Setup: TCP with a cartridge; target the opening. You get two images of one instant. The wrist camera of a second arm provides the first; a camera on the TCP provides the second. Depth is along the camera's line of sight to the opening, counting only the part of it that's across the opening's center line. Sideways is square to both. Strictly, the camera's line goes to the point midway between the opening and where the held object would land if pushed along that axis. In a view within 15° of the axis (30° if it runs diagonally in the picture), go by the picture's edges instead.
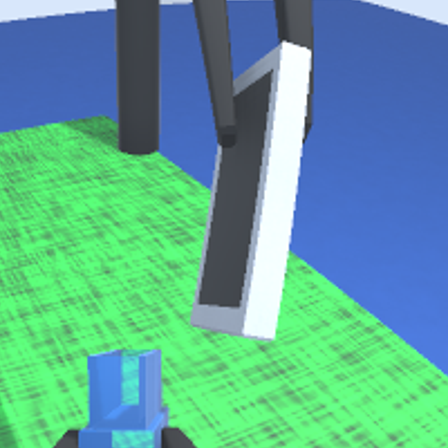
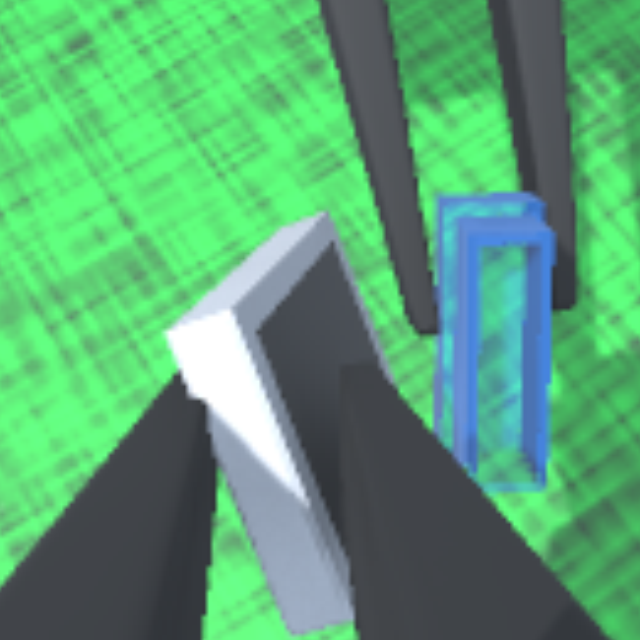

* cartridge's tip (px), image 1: [227, 333]
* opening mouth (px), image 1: [129, 352]
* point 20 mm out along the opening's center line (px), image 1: [128, 257]
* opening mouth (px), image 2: [509, 366]
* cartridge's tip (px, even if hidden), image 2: [349, 330]
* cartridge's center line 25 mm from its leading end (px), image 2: [317, 386]
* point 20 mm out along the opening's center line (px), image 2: [537, 413]
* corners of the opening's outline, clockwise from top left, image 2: [479, 245], [541, 243], [536, 481], [476, 484]
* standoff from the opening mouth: 3.7 mm
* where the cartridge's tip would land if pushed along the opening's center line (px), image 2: [348, 323]
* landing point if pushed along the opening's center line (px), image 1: [227, 352]
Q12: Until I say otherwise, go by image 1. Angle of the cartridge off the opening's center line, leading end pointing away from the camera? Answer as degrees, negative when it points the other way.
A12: +1
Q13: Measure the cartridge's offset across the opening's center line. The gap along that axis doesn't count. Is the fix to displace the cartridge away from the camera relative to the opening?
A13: Yes
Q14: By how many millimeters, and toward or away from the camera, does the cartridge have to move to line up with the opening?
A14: 7.6 mm away from the camera.
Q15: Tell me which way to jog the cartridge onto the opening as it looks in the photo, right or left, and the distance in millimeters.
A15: Left, 19.9 millimeters
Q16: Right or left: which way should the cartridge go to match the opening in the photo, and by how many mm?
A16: Left, 19.9 mm
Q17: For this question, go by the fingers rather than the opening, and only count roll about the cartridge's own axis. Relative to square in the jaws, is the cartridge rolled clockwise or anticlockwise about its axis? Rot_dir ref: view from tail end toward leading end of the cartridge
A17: anticlockwise
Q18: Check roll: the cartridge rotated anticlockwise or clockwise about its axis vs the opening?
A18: anticlockwise
